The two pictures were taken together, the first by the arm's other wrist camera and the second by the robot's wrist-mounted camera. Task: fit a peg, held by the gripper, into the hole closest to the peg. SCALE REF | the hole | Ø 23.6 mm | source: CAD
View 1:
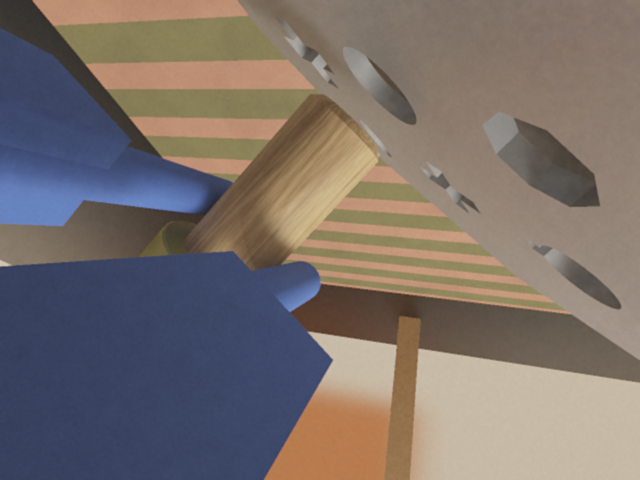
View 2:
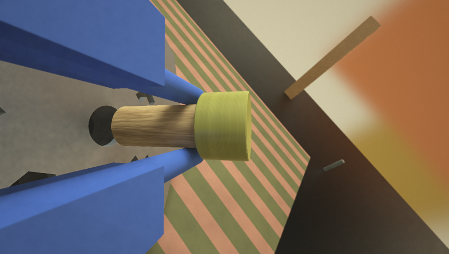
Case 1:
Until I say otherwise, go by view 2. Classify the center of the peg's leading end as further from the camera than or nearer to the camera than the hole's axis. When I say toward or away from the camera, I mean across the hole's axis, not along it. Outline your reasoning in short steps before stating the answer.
View 2: tip at (124, 126), hole at (108, 126)
View 1: tip at (350, 122), hole at (379, 88)
Let g be the gap along the axis, d the offset away from view 2's camera, and s the offset downward in view 2
s ≈ 0.0 mm
In view 2 it looks 7.8 mm out along the axis: 0.69 g + 0.72 d = 7.8
In view 1 it looks 9.9 mm out along the axis: 0.97 g + 0.22 d + 0.07 s = 9.9
Solving: g = 9.9 mm, d = 1.3 mm
So: Further
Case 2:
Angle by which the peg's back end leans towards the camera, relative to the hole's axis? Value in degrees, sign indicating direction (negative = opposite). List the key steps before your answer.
If it were straight, the peg would be seen about 48° from end-on
It's seen about 49° from end-on
Its back end leans 49 - 48 = 1° further from the camera, so its tip points nearer to the camera
So: -1
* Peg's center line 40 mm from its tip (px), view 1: (242, 242)
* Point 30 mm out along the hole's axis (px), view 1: (291, 183)
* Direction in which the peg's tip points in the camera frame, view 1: [0.68, -0.71, -0.18]
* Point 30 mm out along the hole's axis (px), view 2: (154, 126)
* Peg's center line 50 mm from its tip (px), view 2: (208, 126)
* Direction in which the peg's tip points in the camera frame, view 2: [-0.98, 0.00, 0.20]
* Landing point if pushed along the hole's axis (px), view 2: (110, 126)
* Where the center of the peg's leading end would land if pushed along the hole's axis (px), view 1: (379, 90)
